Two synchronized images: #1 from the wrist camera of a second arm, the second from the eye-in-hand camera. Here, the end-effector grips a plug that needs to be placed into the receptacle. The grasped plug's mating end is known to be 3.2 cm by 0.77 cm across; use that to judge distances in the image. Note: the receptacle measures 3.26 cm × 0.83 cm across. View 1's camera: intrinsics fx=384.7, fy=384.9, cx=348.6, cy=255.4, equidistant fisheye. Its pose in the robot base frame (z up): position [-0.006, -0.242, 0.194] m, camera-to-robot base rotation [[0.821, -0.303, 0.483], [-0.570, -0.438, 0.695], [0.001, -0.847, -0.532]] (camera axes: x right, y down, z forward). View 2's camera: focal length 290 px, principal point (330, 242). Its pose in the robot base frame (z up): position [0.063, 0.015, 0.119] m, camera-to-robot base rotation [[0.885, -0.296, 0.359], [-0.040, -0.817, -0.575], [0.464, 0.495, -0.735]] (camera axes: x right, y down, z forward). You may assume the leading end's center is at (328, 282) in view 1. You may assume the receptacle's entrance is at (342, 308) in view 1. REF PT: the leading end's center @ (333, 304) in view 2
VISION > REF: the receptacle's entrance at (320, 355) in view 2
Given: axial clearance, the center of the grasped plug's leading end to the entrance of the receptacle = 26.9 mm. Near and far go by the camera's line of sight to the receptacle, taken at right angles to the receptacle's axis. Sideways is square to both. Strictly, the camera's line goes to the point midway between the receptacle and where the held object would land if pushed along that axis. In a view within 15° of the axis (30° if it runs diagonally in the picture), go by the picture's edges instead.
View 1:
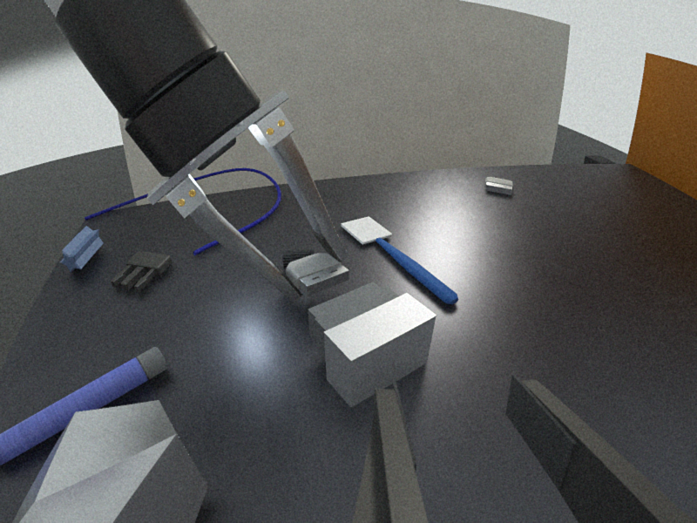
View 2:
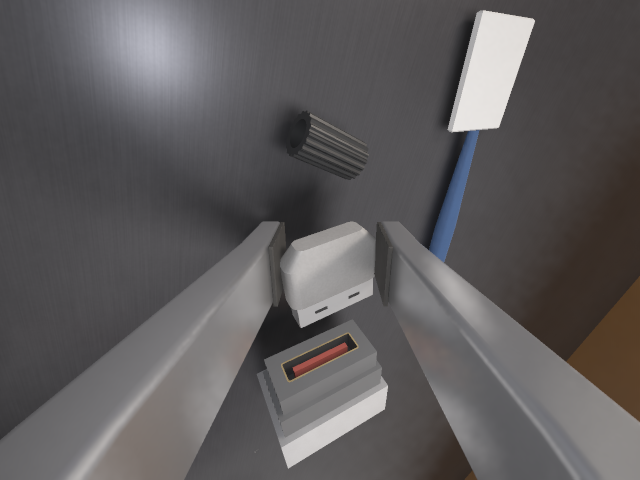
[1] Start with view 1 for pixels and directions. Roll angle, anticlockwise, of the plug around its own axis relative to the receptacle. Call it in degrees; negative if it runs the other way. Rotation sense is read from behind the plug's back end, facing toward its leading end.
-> 1.2
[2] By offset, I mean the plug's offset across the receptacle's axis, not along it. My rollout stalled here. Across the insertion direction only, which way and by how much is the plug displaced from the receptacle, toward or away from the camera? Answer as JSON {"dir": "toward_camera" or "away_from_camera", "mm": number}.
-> {"dir": "away_from_camera", "mm": 5.1}
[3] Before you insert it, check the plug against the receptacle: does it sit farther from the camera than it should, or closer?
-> Farther
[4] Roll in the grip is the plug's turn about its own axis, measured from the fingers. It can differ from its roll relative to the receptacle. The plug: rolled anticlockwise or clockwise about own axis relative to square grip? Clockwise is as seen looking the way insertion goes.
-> anticlockwise
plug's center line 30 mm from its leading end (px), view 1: (305, 263)
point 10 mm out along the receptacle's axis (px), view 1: (332, 299)
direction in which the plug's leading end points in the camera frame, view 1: [0.58, 0.40, -0.71]
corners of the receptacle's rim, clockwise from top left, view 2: (282, 364), (348, 333), (357, 346), (289, 381)
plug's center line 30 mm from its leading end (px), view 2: (328, 241)
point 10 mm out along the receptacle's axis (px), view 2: (319, 341)
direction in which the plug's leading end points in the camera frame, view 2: [0.07, 0.83, 0.55]
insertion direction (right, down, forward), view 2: [0.04, 0.82, 0.58]
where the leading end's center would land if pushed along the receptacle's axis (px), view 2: (335, 346)
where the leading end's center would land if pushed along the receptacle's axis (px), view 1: (353, 304)
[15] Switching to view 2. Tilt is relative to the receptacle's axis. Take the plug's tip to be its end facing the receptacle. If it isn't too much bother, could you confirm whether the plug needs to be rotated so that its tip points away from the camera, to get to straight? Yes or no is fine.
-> Yes
